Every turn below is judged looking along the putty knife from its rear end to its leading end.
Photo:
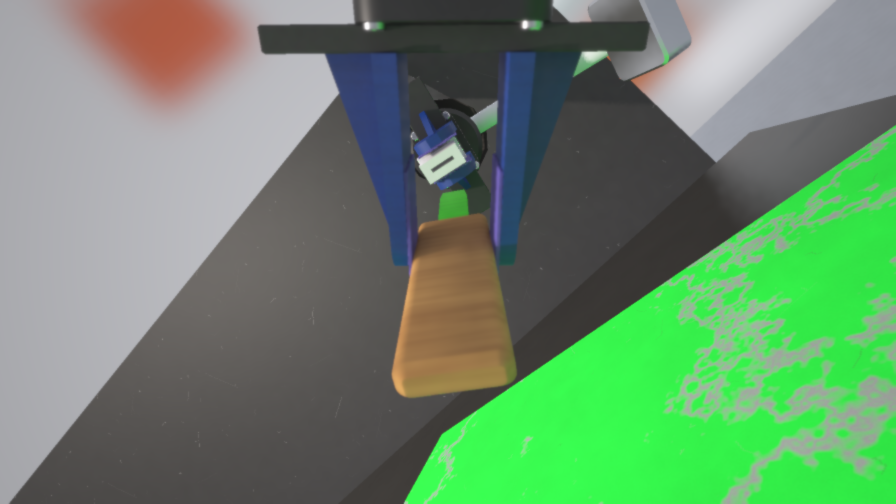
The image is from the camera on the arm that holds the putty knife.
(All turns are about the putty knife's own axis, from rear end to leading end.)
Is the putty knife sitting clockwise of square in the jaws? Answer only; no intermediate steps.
No
